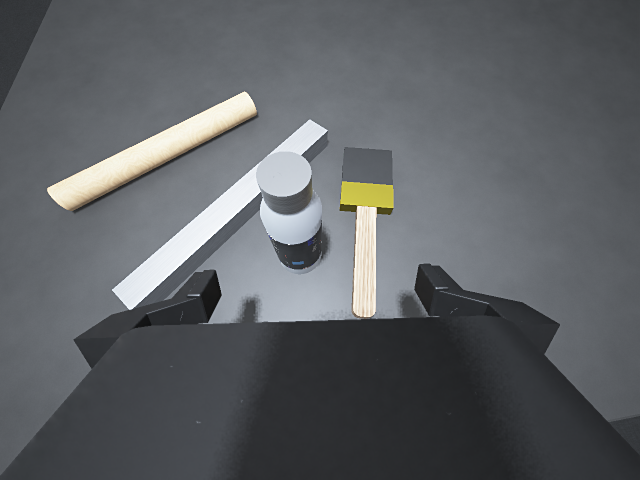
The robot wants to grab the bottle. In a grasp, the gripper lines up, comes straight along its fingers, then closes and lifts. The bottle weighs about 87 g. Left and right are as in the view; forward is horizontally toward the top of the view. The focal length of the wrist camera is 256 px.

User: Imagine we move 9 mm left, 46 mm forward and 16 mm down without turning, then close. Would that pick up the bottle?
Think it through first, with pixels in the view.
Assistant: Open fingertips: [225, 219] and [383, 215]
Their height above the table: 75 mm
Way in: clear.
The fingers overlap it by 22 mm from their tips.
Width at the pads: 39 mm
Once gripped, the pads press on it about 5° from head-on.
Weight: about 87 g
Center of mass: [295, 228]
The pads can hold that.
Answer: Yes.

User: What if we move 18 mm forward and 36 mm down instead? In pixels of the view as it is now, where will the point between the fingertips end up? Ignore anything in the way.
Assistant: [318, 267]

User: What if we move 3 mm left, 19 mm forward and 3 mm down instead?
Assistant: [312, 248]

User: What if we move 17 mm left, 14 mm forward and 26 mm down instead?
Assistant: [291, 268]
